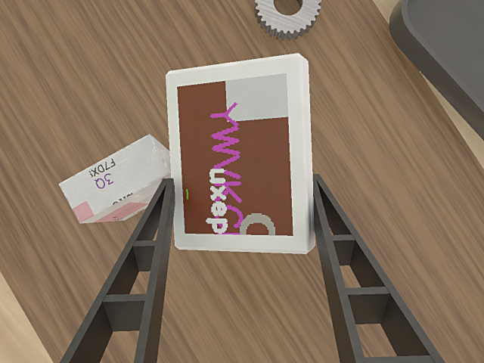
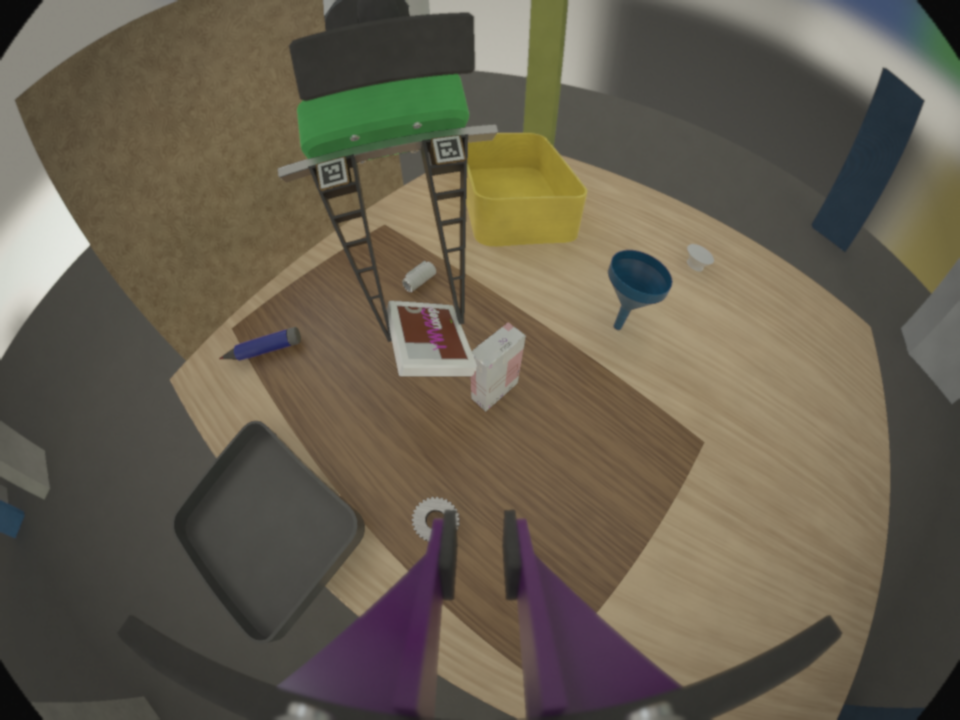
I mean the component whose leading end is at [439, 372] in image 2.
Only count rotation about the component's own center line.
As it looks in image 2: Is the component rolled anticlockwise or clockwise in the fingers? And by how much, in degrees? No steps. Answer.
clockwise, 23°
